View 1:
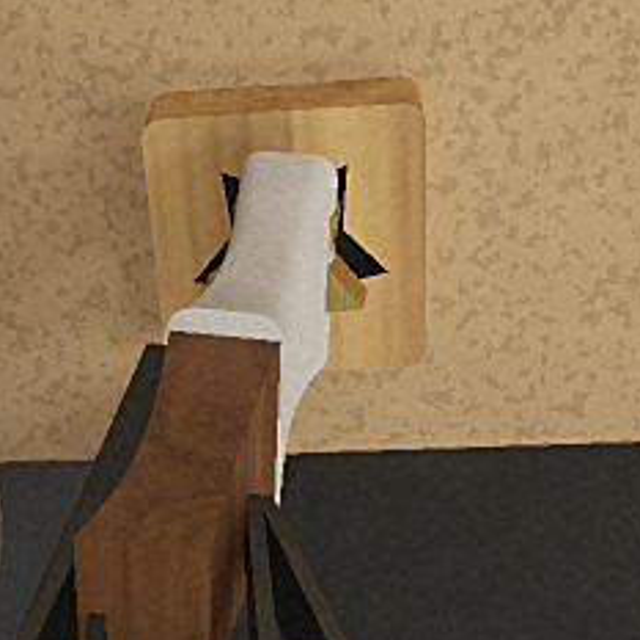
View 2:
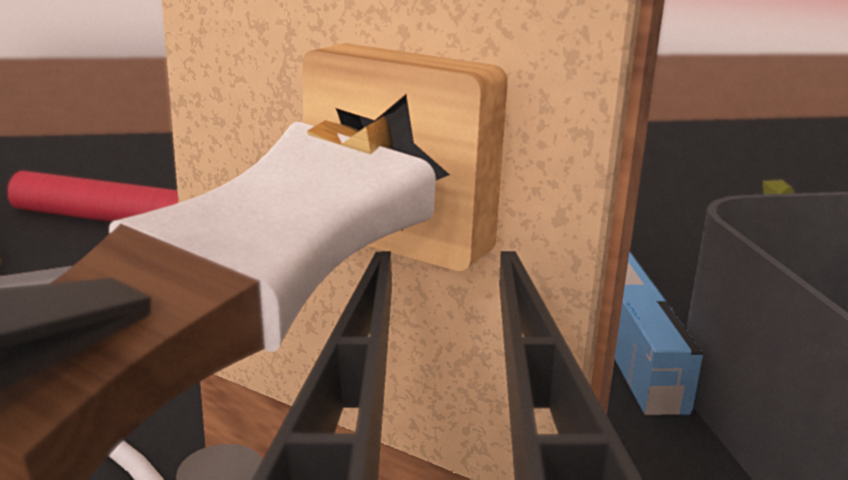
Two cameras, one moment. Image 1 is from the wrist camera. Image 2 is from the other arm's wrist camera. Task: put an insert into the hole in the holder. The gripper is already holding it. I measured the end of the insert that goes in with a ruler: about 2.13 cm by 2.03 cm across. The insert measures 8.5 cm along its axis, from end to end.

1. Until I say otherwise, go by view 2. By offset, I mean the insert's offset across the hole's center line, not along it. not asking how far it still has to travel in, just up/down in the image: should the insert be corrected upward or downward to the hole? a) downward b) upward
a

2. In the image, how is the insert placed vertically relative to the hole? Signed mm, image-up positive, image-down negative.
+0.9 mm

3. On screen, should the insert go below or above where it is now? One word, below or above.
below

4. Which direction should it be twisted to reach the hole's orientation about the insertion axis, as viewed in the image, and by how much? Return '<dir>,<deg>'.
counterclockwise,5.1

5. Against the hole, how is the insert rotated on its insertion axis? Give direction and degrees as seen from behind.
Clockwise 5.1°

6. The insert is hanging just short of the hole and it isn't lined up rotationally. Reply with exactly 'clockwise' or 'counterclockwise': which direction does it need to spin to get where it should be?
counterclockwise

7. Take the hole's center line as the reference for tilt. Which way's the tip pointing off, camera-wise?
Toward the camera.

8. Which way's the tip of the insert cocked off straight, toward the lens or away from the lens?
Toward

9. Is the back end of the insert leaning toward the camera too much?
No

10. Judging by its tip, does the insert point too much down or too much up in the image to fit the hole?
up

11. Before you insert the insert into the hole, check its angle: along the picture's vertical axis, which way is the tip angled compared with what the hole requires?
Up

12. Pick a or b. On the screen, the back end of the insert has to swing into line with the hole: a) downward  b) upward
b
